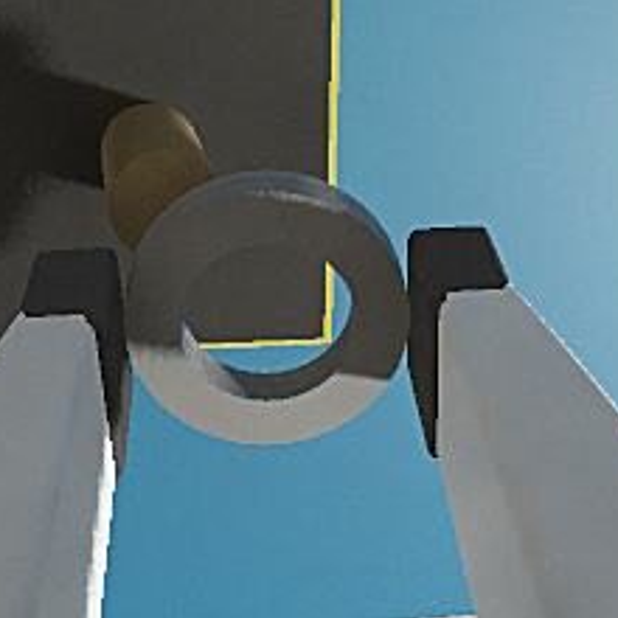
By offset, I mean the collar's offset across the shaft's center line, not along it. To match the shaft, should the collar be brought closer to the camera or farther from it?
Closer
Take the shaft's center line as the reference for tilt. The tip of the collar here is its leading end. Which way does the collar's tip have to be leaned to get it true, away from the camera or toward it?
Away
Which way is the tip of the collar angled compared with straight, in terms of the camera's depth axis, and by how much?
Toward the camera, 6°
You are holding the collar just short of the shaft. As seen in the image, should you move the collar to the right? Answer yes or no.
No
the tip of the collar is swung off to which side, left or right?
right
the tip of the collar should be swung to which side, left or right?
left
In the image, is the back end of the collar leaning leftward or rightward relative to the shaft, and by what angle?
Leftward, 9°
